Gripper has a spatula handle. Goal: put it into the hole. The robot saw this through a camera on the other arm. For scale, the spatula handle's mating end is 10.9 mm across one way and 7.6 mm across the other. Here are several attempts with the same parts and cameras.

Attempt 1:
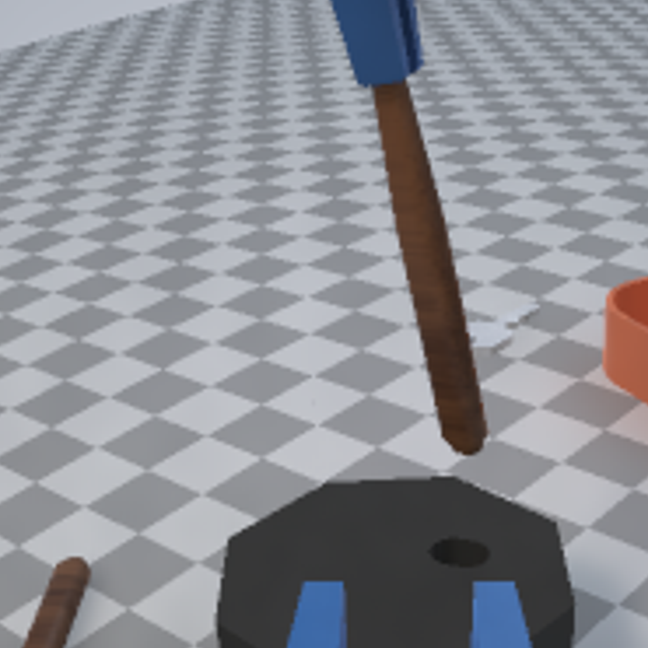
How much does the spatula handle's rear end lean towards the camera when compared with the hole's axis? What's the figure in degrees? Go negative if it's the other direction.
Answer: -2

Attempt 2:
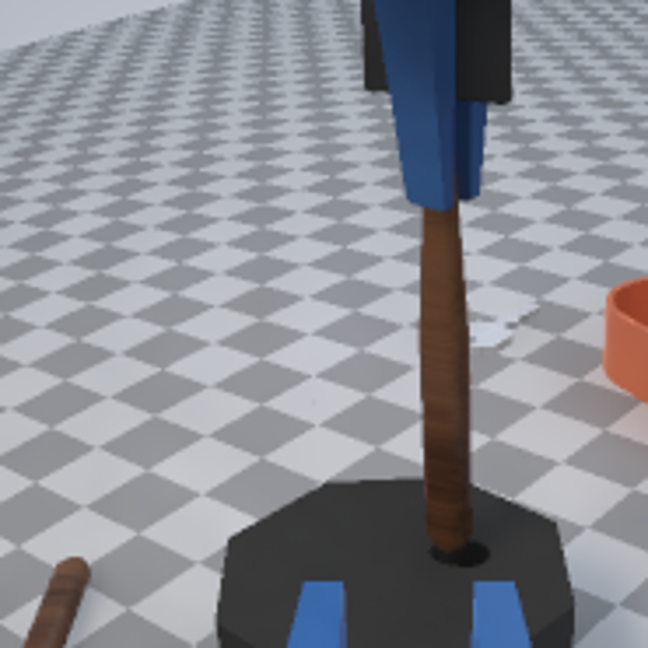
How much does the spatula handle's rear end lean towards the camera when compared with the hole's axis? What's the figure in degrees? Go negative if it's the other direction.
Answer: 0

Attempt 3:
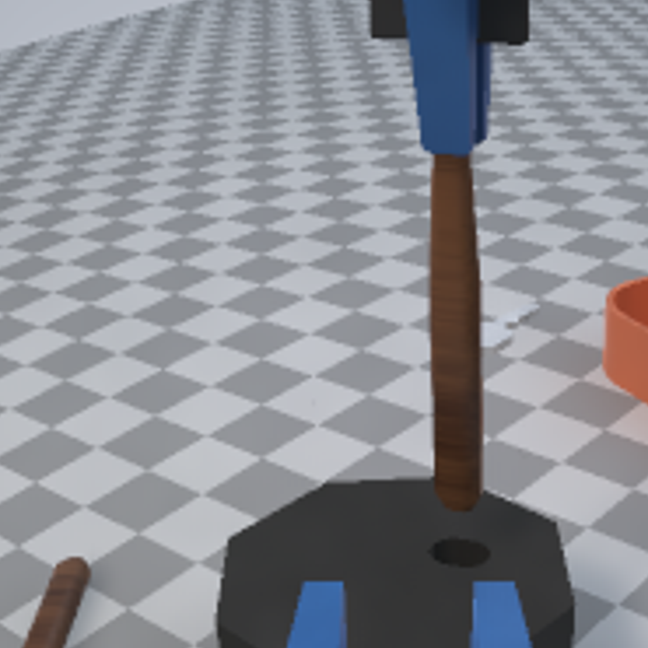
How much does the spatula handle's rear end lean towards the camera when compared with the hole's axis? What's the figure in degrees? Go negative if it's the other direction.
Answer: 0

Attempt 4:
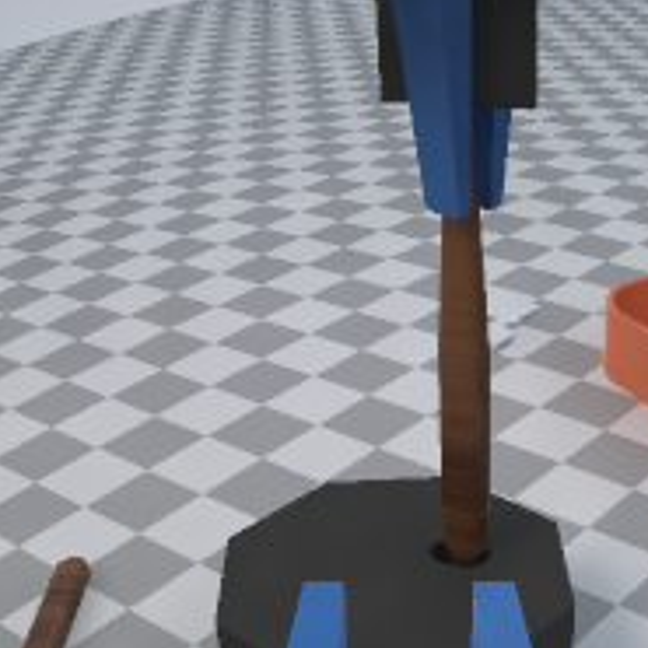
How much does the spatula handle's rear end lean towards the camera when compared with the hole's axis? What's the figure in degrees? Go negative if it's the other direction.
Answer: 0

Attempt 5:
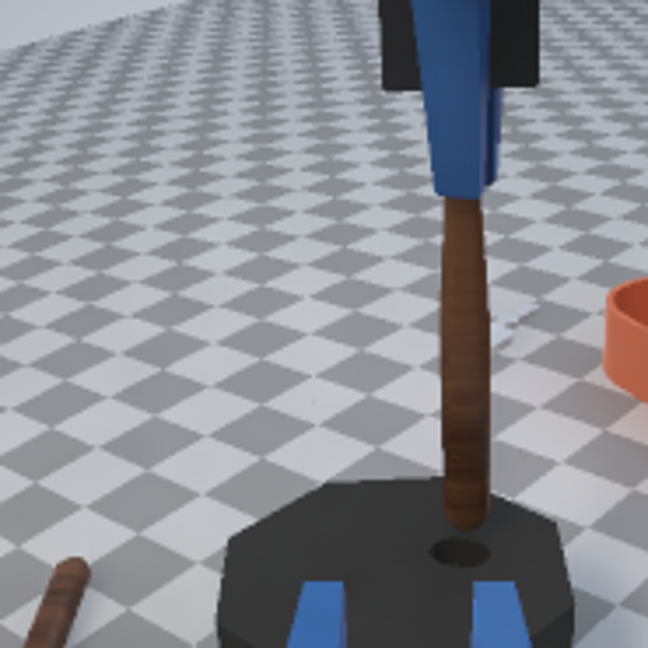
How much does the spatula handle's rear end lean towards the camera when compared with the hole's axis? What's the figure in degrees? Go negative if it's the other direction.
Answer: 1

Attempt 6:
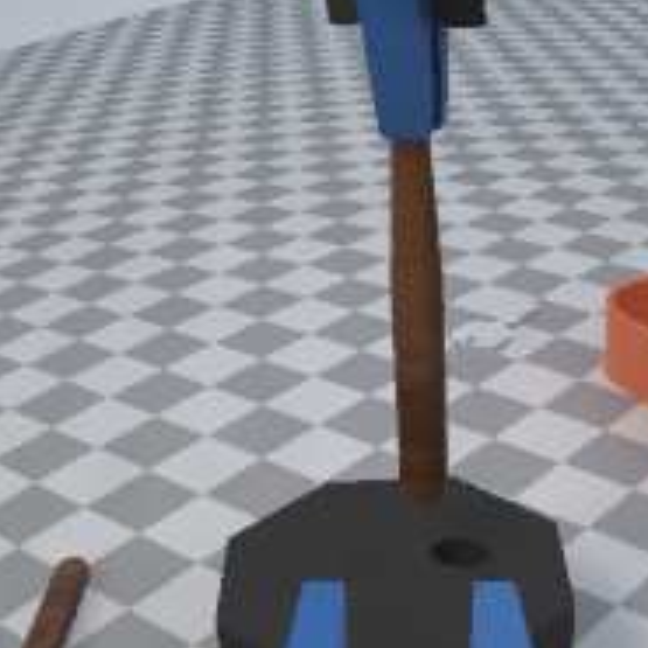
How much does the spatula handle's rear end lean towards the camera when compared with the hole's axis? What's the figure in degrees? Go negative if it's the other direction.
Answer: 0
